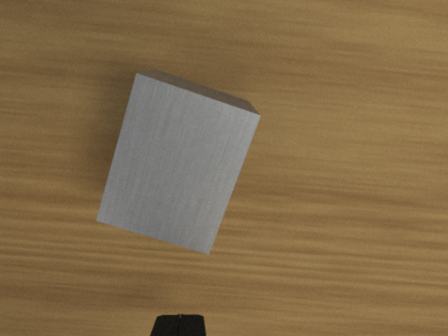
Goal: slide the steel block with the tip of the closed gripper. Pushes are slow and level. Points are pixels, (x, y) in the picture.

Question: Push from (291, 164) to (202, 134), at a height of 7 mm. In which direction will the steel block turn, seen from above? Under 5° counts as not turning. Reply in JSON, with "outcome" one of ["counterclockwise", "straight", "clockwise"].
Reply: {"outcome": "counterclockwise"}
